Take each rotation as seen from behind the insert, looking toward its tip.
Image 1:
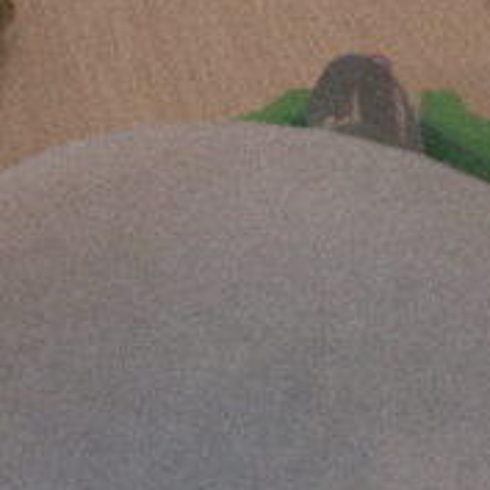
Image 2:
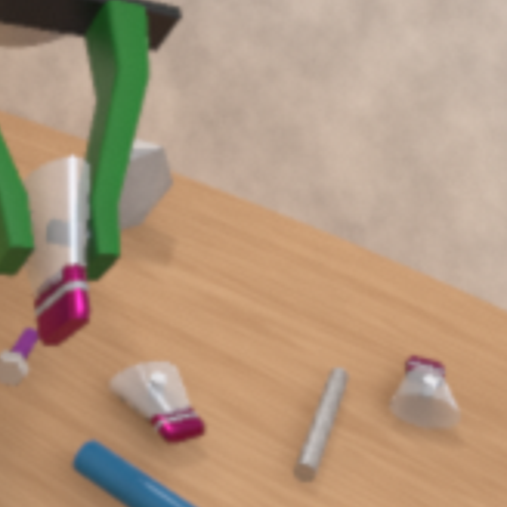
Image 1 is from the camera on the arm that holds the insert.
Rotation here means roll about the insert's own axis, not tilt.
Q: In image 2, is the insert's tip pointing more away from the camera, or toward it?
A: Toward
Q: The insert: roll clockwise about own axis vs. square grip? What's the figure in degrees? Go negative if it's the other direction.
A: -8
